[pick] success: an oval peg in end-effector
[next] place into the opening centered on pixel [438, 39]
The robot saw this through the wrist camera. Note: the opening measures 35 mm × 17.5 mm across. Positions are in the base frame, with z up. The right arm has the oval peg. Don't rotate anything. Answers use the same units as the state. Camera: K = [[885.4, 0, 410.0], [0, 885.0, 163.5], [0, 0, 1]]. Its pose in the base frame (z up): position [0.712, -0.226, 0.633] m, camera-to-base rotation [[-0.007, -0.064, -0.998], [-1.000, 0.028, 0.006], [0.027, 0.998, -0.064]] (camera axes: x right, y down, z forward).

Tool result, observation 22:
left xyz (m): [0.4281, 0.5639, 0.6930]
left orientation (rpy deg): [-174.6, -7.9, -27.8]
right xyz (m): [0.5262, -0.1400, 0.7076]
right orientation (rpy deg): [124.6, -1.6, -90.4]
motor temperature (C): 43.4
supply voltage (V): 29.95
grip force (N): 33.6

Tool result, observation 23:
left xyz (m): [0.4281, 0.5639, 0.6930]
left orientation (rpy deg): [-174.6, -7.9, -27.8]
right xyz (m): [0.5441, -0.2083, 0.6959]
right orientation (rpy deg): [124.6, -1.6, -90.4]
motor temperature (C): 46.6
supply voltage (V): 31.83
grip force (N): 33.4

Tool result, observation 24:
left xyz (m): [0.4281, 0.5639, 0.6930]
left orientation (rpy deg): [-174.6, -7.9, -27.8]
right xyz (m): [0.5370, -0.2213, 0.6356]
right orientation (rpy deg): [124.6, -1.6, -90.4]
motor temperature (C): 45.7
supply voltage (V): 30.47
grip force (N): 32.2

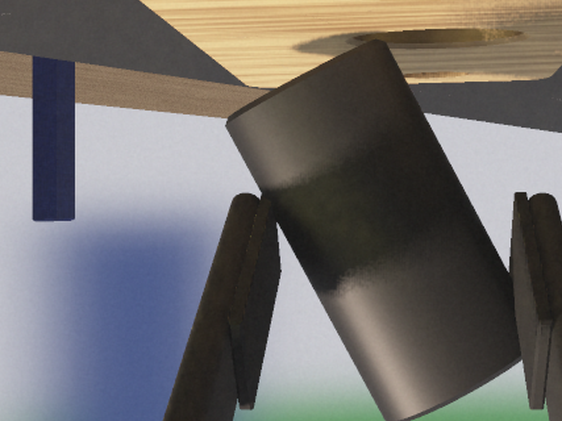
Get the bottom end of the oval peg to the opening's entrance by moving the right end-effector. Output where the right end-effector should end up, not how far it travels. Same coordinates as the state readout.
[0.5294, -0.2475, 0.6273]

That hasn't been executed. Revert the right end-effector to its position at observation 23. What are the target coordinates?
[0.5441, -0.2083, 0.6959]
